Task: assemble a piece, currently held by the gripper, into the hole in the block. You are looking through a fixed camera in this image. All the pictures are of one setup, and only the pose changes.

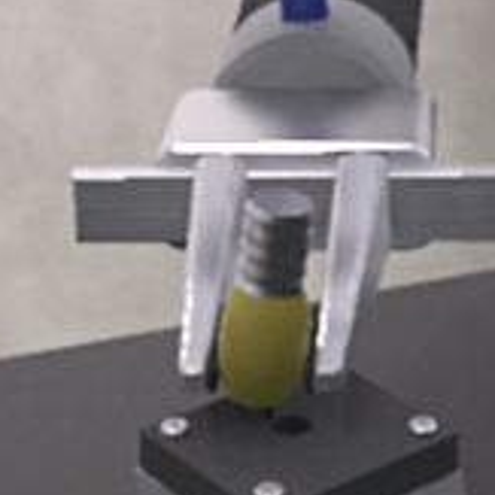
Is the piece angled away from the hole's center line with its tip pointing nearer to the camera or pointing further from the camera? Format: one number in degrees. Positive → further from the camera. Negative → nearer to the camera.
1

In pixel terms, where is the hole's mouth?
(292, 425)

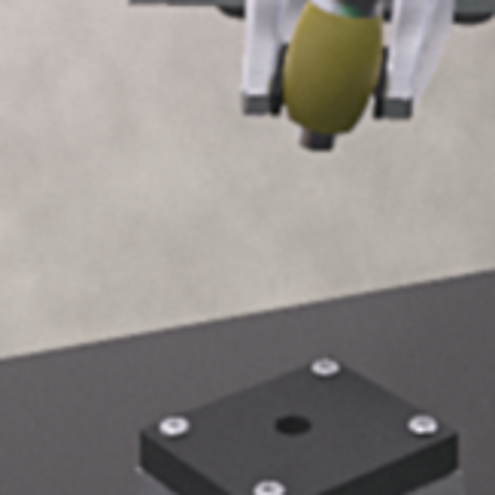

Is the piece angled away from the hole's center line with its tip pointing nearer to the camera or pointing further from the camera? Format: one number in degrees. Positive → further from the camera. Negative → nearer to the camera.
1

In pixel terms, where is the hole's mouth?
(292, 425)

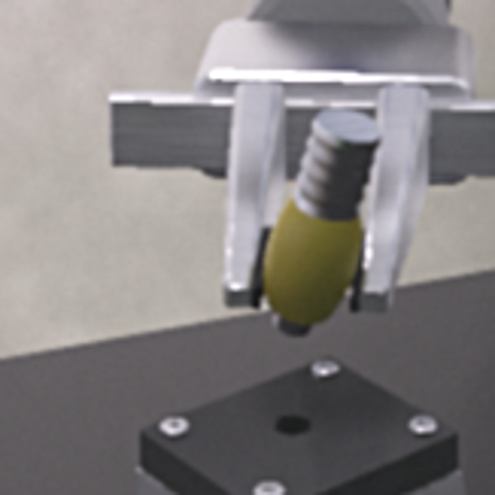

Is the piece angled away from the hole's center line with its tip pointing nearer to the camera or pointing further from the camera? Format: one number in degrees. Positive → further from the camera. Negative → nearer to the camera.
7

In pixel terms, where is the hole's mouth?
(292, 425)

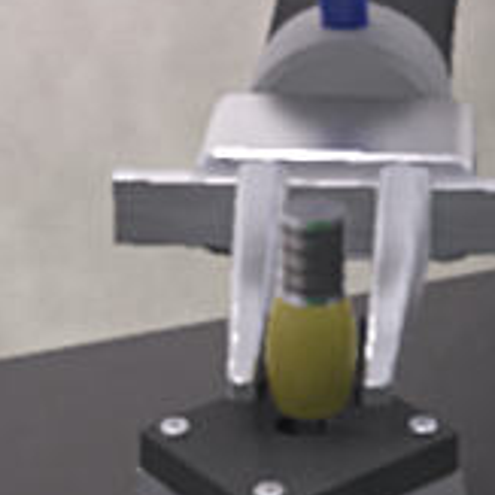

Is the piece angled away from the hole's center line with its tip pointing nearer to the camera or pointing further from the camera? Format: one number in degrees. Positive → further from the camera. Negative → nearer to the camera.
-2

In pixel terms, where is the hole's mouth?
(292, 425)

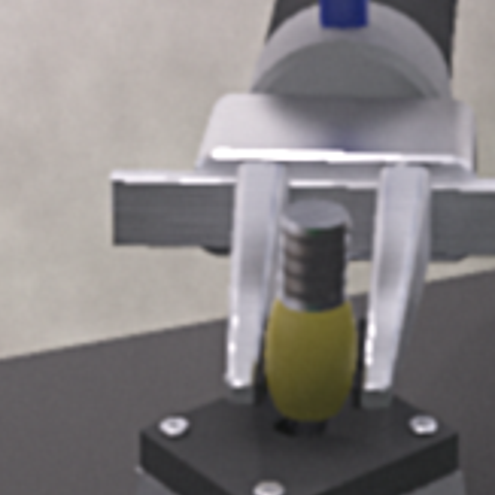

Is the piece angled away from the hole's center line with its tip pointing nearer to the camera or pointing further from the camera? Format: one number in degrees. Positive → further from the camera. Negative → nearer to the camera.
2

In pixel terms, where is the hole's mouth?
(292, 425)
